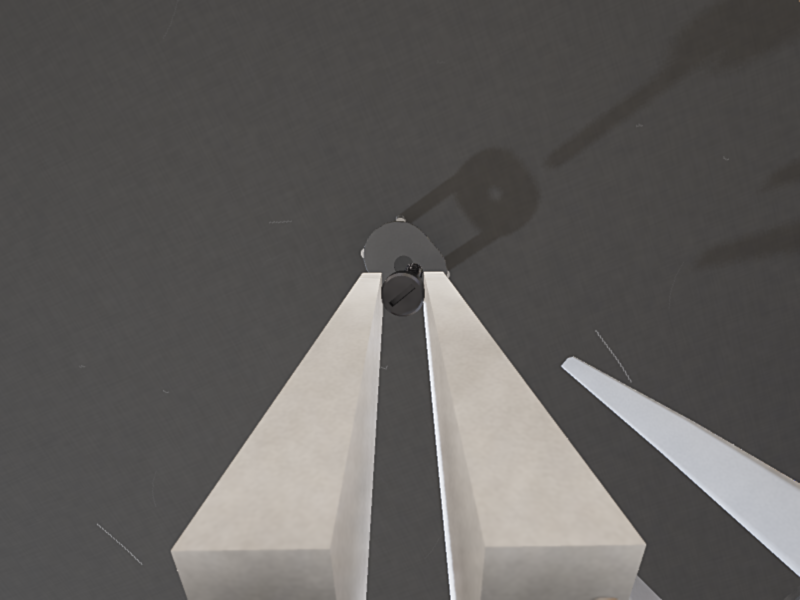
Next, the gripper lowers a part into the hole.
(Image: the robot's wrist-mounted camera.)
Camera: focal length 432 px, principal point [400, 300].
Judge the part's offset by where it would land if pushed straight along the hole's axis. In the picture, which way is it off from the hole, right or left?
right
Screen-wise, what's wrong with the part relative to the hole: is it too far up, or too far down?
It's too far down on the screen.
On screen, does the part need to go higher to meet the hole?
Yes
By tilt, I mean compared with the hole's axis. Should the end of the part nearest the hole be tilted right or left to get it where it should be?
left
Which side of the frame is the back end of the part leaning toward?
Left
